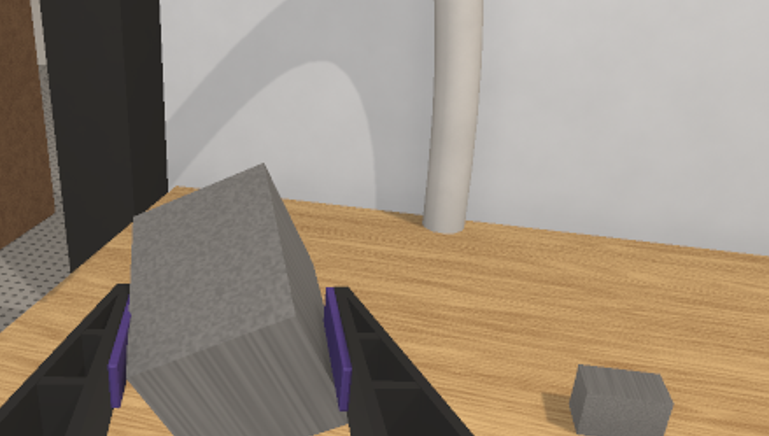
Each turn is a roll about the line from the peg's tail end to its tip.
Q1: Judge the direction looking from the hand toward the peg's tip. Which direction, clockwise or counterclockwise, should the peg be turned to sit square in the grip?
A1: clockwise
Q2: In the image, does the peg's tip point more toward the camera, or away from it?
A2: away
